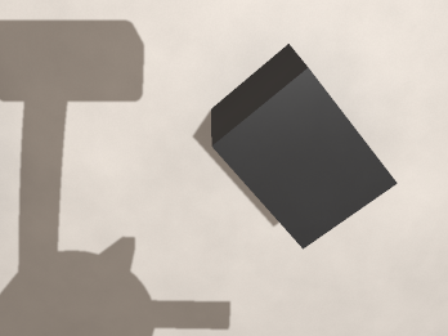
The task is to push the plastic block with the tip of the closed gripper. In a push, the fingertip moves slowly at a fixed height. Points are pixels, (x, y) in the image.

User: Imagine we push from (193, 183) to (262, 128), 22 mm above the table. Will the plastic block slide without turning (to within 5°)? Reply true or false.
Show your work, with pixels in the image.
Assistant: In the image, it goes mostly right.
The center of mass is at (295, 142). Projected to the push's height, it's at (292, 135).
The push's line passes above the center of mass.
Pushing right, above the center of mass, turns it clockwise.
Answer: false
